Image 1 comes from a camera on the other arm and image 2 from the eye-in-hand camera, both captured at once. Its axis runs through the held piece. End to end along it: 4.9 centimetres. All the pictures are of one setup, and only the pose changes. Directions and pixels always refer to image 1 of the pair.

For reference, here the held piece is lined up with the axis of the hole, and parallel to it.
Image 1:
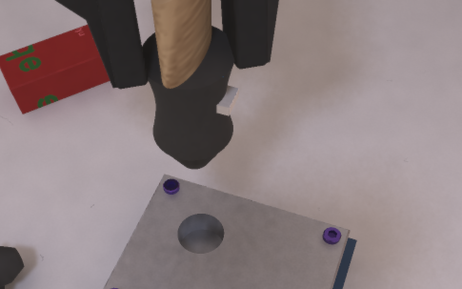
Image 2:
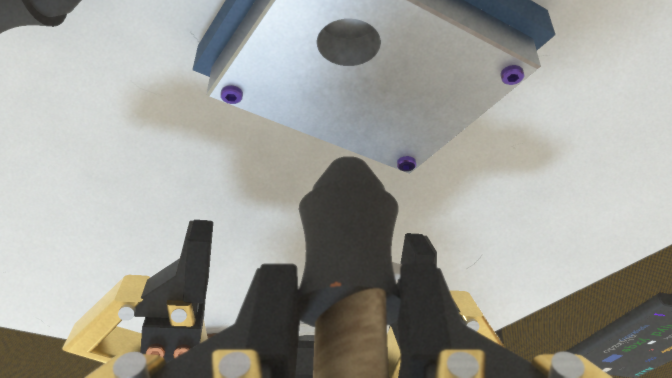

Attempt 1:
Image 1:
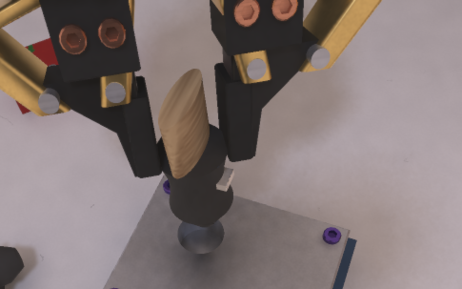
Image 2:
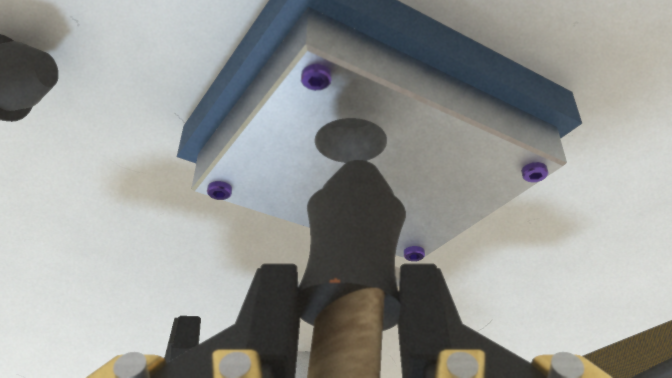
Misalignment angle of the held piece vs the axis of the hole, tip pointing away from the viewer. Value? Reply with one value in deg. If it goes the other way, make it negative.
-2.0
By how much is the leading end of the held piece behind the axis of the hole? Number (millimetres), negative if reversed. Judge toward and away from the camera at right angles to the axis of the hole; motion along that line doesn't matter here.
+1
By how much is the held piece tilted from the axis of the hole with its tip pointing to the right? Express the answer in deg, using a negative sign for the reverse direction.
+5.1

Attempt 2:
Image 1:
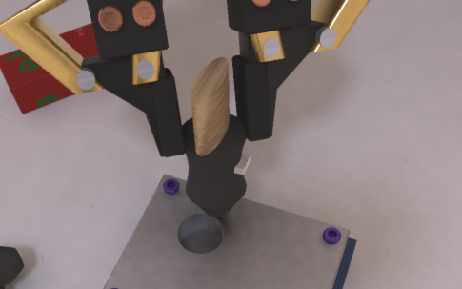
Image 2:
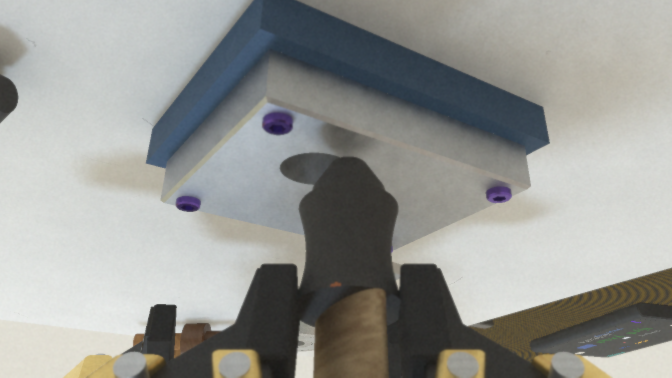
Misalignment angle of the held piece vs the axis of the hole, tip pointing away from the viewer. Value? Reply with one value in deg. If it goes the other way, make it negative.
-9.2
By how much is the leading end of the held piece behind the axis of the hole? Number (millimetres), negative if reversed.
+8
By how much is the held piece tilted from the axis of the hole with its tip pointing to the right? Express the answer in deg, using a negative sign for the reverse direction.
+1.4

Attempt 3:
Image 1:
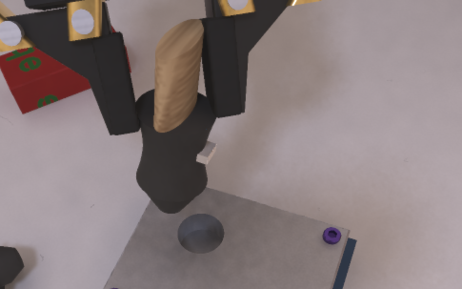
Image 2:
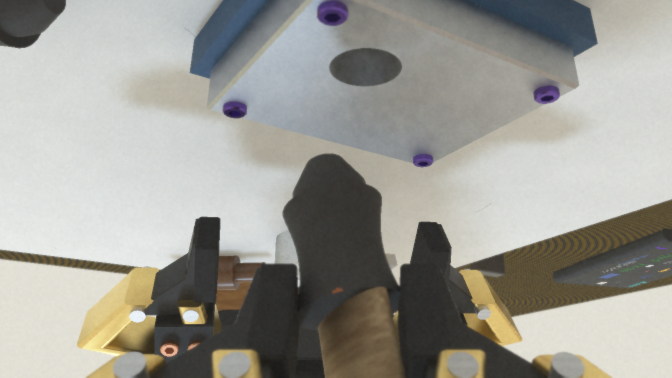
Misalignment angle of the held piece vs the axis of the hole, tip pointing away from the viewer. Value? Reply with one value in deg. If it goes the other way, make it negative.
-10.3
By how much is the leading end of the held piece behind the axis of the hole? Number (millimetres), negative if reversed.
-3
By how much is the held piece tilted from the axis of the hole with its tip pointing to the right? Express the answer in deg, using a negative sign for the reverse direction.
-9.2

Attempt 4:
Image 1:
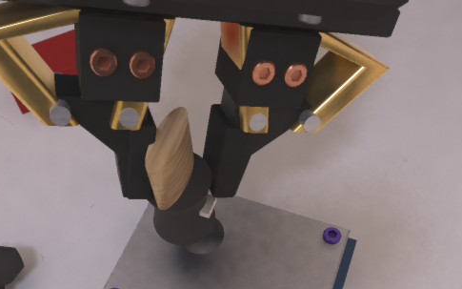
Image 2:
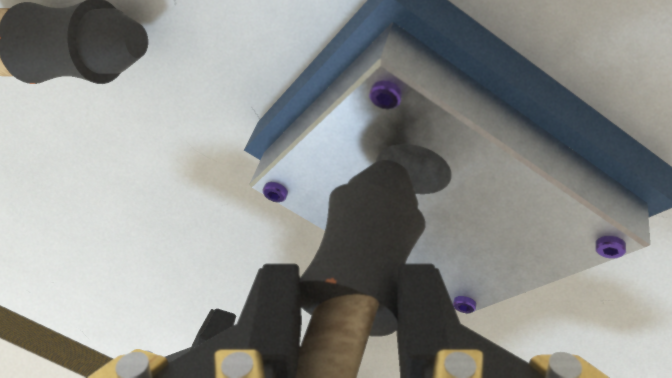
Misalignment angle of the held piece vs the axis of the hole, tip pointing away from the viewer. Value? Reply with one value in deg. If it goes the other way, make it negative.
+3.3
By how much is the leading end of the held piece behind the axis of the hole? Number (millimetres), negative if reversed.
0
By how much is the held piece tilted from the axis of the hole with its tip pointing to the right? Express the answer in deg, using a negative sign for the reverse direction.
+2.6
